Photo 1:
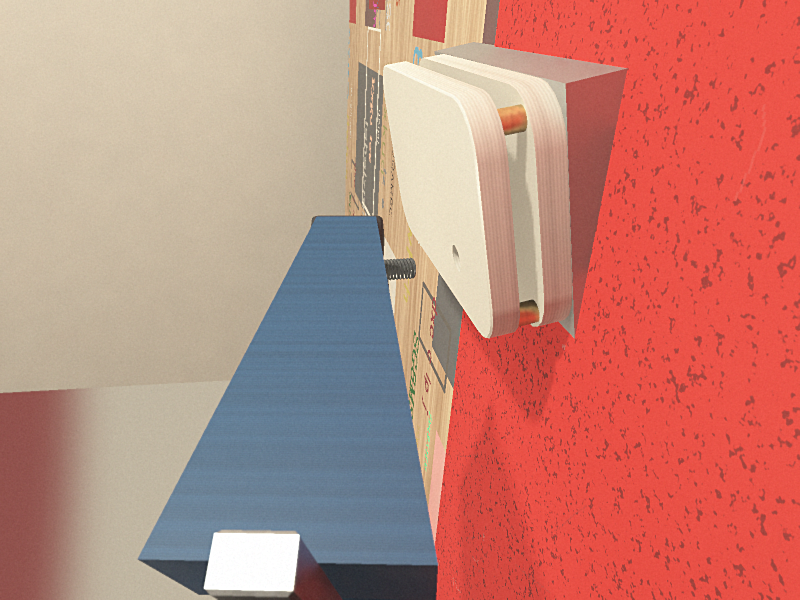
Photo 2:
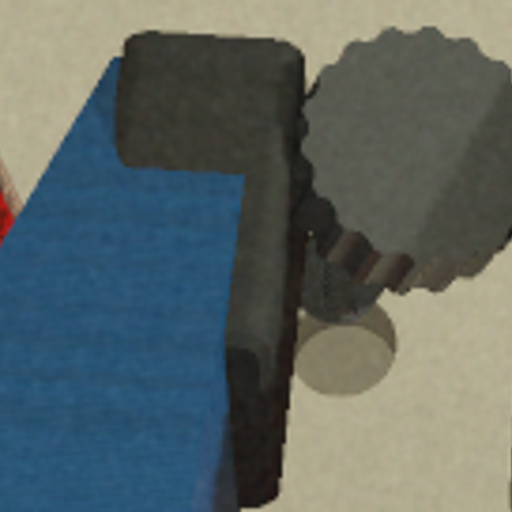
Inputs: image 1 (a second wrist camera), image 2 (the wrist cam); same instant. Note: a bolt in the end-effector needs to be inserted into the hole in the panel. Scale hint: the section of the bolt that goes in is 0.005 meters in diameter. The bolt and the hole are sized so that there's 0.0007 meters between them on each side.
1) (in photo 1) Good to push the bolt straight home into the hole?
Not yet. Swing the bolt's back end 8.6 degrees toward the bottom of the picture and 11.3 degrees away from the viewer, pivoting on its tip. Then slide it straight in.
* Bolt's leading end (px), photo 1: (412, 268)
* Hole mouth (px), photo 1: (456, 258)
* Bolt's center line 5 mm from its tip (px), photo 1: (392, 269)
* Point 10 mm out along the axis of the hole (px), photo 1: (414, 267)
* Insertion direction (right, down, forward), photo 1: [0.97, -0.23, 0.11]
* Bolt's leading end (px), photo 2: (333, 282)
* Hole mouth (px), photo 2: (341, 344)
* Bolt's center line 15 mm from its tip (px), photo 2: (397, 186)
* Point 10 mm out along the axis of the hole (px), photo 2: (334, 286)
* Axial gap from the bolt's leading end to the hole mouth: 10.5 mm
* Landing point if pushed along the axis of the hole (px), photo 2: (340, 343)
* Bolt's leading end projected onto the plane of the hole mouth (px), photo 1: (456, 258)
